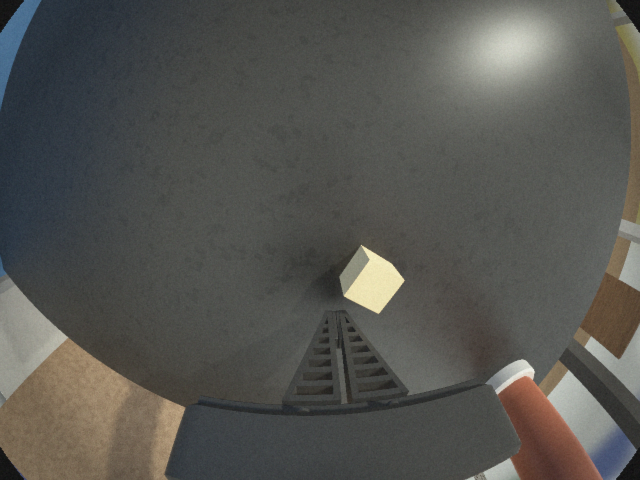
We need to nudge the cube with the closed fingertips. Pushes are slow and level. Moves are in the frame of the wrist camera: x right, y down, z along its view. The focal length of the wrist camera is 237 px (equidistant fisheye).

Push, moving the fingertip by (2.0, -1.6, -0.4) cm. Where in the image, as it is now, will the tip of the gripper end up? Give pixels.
(369, 291)

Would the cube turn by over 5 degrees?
Yes
